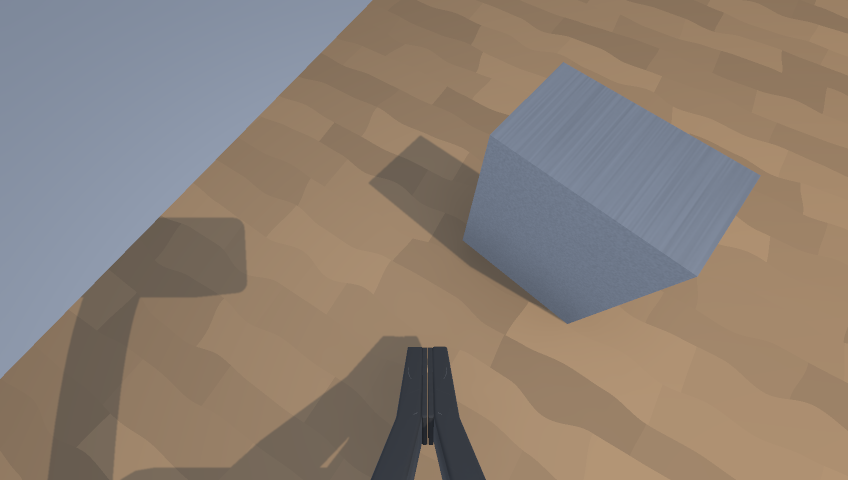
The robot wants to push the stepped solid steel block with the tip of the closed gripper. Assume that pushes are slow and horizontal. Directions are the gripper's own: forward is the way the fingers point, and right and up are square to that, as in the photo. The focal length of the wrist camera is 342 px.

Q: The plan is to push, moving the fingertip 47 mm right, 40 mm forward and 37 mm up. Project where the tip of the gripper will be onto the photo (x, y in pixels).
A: (537, 221)

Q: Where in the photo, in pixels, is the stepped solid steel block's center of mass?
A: (576, 204)

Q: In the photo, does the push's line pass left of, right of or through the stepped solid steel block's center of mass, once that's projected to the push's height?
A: Left of it

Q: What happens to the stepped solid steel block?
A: It slides, and turns clockwise by about 10° (seen from above).
